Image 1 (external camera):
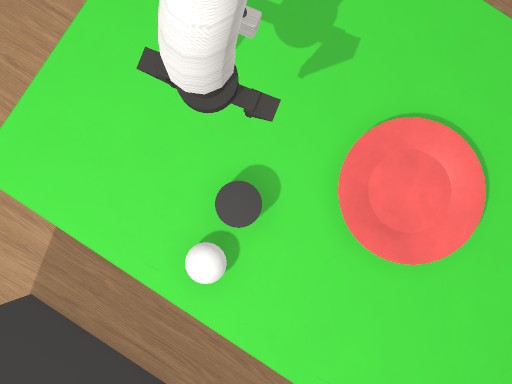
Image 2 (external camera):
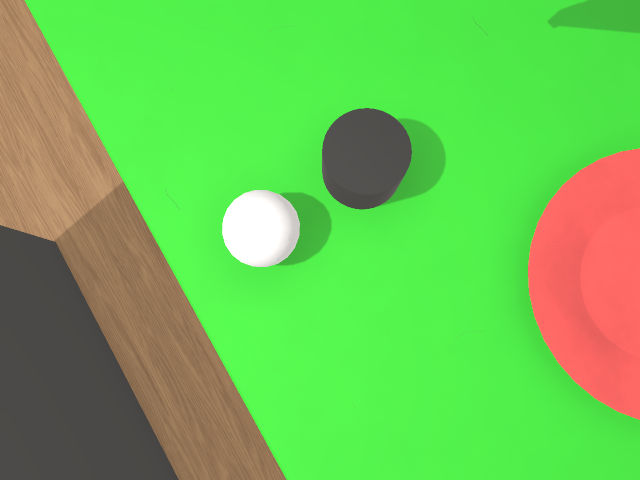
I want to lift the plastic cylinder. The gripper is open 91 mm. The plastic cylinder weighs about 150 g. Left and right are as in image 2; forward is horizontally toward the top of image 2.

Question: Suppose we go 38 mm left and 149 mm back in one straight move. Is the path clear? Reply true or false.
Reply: true
